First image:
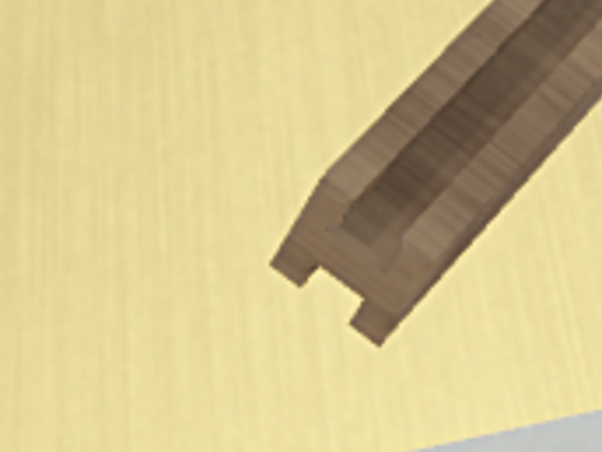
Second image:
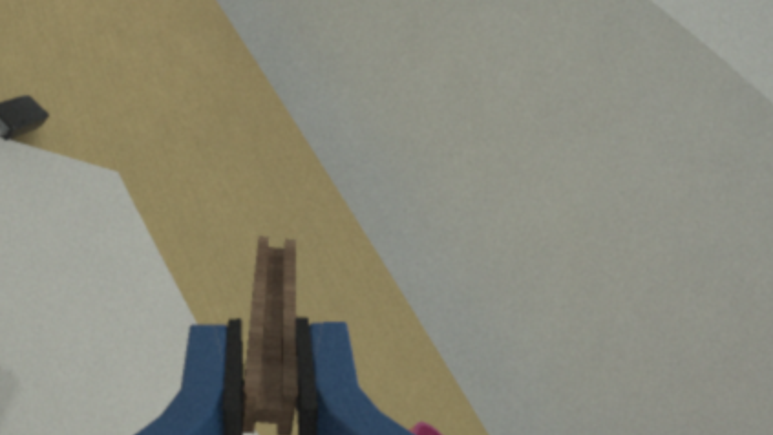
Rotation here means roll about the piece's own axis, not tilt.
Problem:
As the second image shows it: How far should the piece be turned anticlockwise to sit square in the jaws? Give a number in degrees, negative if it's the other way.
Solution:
+7

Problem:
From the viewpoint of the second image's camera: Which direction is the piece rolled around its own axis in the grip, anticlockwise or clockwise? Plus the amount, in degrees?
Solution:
clockwise, 7°

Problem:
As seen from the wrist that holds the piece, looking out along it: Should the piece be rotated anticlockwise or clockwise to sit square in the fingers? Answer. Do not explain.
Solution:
anticlockwise
